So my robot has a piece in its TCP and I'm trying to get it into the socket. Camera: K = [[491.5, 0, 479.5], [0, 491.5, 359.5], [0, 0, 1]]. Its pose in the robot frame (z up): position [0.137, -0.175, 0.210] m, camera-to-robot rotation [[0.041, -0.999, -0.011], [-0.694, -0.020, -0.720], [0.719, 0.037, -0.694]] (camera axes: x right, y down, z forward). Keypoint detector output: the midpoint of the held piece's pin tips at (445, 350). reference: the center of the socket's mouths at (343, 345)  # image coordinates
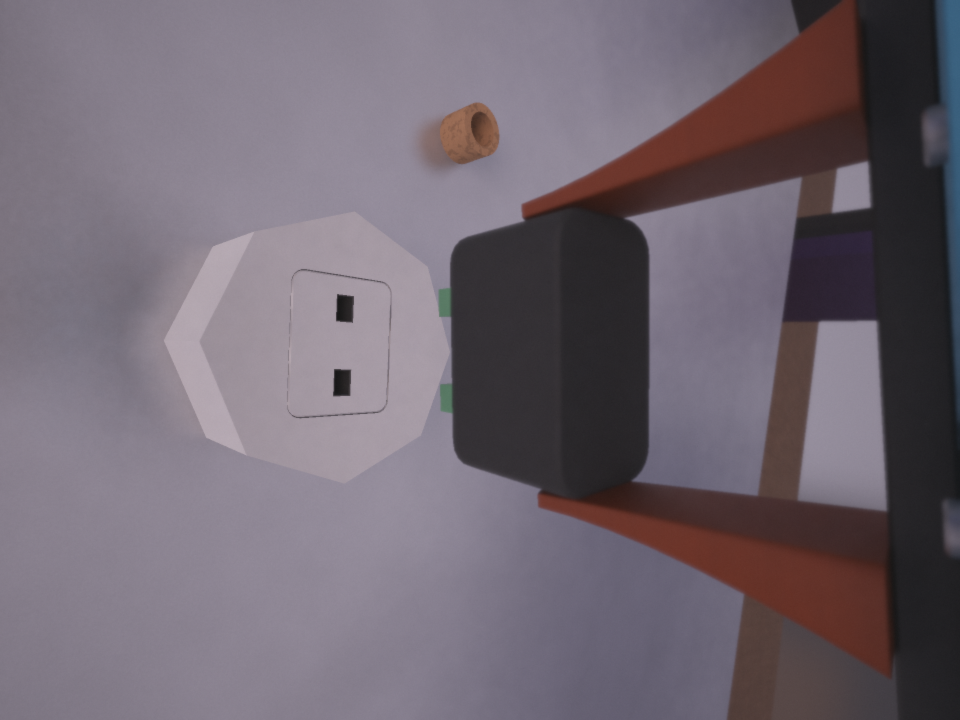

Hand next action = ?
Swing the piece's rear end 7° away from the camera, pivoting on its tip. Turn it 4° clockwise, as seen from its rear end. Move the piece 0.8 mm towards the camera. Then push it straight in.

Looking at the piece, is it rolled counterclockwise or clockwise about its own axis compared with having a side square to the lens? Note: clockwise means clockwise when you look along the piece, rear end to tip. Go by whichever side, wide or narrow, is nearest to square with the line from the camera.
counterclockwise

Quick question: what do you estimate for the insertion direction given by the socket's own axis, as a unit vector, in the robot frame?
[0.00, 0.00, -1.00]

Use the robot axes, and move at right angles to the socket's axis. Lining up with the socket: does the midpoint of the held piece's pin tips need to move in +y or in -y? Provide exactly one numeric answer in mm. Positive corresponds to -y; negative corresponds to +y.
-0.8

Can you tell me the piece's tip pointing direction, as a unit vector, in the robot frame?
[-0.01, -0.12, -0.99]
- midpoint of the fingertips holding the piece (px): (550, 354)
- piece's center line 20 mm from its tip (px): (501, 351)
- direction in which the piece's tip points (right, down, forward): [-0.63, -0.03, 0.78]
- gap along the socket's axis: 44.0 mm
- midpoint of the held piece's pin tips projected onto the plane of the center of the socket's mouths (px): (346, 346)
